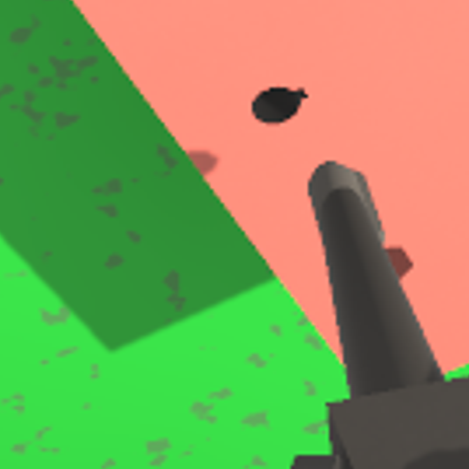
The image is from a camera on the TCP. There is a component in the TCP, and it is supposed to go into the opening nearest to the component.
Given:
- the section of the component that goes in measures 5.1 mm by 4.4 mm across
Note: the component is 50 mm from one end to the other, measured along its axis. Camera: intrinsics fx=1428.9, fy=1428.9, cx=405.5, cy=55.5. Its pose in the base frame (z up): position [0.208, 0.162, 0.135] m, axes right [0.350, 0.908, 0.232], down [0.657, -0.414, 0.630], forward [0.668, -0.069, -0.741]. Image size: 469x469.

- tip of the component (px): (328, 173)
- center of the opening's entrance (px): (276, 105)
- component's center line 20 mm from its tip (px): (375, 325)
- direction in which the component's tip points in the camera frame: [-0.22, -0.51, 0.83]
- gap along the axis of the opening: 11.7 mm
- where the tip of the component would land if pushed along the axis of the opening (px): (305, 88)
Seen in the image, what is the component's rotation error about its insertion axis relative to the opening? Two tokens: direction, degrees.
clockwise 21
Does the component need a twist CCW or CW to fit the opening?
It needs a 21° twist CCW.
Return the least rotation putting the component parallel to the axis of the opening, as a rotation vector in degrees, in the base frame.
[3, 8, 0]
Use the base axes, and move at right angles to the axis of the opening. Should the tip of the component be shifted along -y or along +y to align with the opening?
-y
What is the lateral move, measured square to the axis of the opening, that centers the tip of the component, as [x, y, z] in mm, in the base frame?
[0.5, -3.2, 0.0]
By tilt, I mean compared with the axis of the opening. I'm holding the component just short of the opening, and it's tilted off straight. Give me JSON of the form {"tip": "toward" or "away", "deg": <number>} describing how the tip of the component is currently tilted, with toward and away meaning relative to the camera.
{"tip": "away", "deg": 9}
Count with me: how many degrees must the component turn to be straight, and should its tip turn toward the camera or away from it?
9 degrees, toward the camera.
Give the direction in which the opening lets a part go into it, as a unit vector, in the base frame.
[0.00, 0.00, -1.00]
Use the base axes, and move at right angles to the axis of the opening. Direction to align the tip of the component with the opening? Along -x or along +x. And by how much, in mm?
0.5 mm +x
